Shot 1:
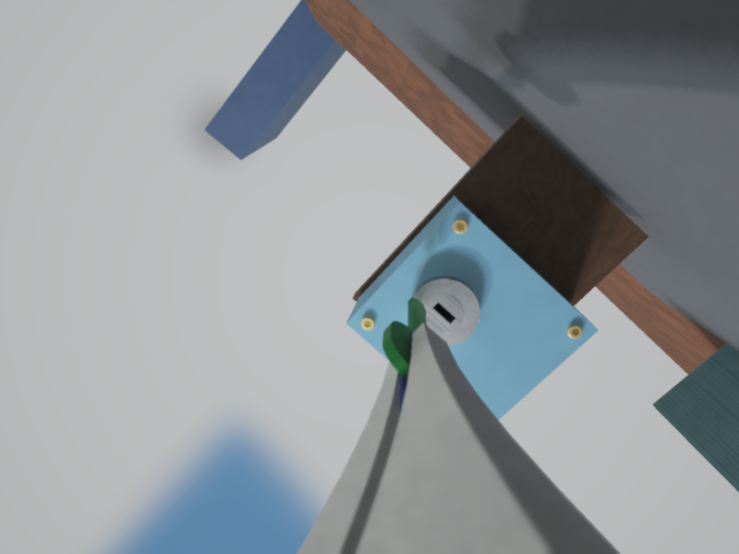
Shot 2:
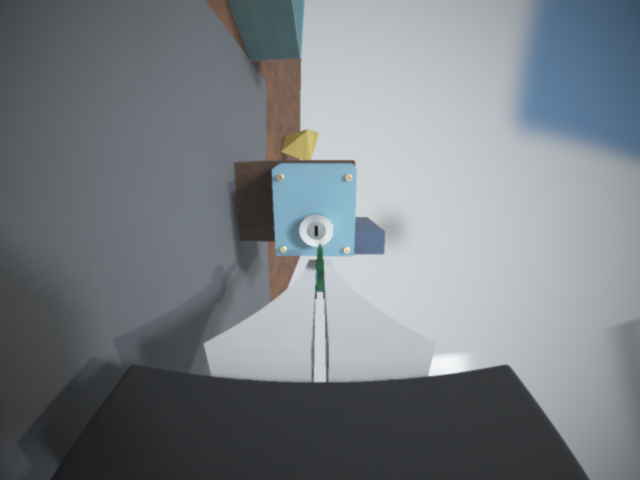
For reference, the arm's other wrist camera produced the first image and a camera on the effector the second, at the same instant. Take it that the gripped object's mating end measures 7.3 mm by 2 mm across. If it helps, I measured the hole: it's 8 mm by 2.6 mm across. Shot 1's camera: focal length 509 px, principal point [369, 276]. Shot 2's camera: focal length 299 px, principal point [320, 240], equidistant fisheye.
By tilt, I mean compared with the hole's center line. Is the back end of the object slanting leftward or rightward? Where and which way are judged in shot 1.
It slants rightward.

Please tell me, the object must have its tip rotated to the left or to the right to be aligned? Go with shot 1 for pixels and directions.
To the right.

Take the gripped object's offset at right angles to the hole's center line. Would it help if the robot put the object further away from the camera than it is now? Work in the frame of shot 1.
Yes

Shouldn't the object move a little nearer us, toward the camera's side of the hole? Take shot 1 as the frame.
No

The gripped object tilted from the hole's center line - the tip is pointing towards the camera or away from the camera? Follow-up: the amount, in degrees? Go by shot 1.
4.1° towards

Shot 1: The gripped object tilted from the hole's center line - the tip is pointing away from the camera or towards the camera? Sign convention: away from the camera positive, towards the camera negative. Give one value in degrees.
-4.1

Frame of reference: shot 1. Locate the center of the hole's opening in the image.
[444, 313]

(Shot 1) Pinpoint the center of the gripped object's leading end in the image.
[418, 303]

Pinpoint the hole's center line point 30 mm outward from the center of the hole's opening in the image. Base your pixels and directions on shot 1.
[448, 344]

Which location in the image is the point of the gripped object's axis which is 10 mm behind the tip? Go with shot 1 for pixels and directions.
[418, 314]

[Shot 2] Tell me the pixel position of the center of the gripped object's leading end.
[319, 245]

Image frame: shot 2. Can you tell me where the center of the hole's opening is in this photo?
[316, 230]

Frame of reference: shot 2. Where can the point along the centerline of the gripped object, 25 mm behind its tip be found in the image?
[319, 257]

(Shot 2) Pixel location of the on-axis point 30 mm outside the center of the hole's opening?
[314, 247]

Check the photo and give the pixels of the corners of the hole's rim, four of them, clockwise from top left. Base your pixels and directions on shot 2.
[314, 225], [318, 225], [318, 236], [314, 236]

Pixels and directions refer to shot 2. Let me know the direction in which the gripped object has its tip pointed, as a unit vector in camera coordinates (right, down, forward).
[0.00, -0.29, 0.96]

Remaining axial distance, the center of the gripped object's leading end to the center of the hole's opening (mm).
3.7 mm

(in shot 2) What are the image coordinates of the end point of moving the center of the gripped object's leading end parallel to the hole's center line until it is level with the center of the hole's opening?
[320, 243]

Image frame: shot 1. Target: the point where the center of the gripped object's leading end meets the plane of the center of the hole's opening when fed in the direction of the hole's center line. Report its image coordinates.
[418, 300]
